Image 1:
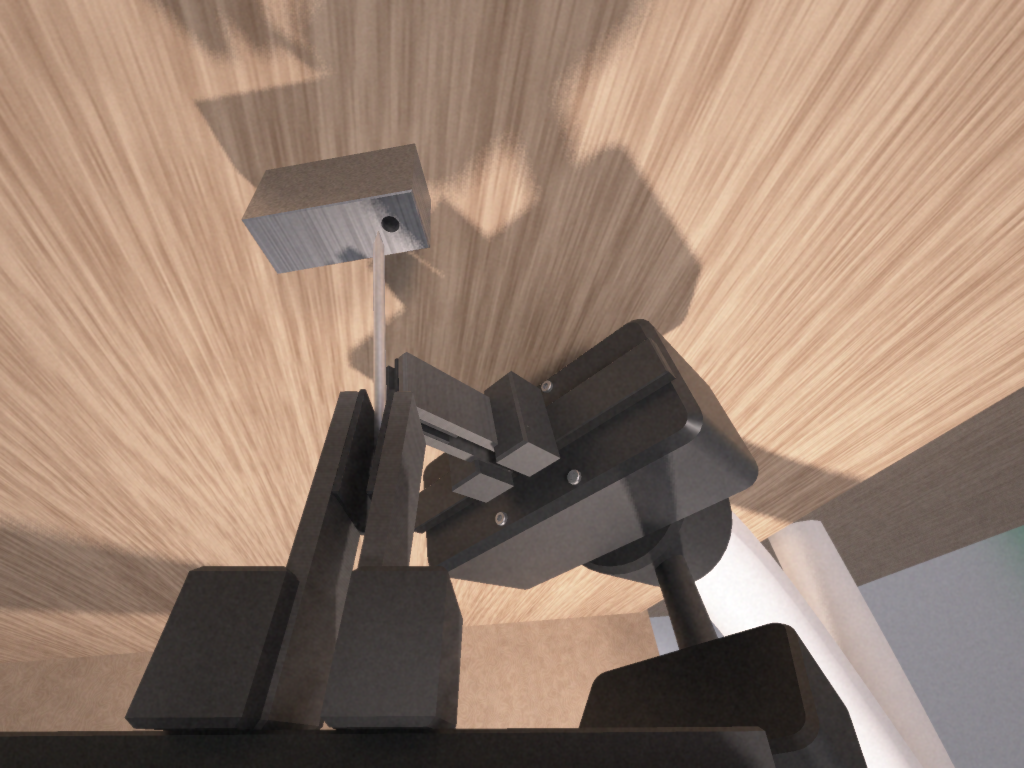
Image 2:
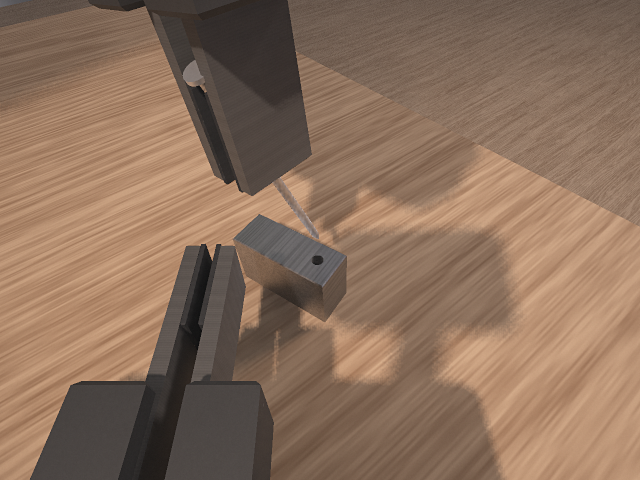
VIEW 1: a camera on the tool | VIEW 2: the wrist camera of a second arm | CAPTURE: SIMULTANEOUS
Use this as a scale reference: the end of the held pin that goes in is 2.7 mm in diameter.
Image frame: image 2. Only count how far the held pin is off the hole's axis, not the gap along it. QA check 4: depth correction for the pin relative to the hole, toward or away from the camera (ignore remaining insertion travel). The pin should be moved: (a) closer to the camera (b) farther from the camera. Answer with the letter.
a
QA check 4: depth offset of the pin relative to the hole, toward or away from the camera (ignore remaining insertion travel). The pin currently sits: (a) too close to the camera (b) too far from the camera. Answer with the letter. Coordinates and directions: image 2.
b
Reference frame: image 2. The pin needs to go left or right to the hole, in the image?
Left
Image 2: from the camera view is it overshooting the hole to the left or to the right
to the right
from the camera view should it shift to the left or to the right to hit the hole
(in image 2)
to the left
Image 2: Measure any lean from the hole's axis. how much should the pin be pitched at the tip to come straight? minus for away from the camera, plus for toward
+15°
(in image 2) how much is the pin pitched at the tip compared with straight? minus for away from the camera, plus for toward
-15°
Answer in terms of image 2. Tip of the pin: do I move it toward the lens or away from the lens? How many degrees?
Toward the lens, 15°
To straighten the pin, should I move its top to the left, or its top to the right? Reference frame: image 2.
Top to the right
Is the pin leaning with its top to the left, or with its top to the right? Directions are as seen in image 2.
Top to the left
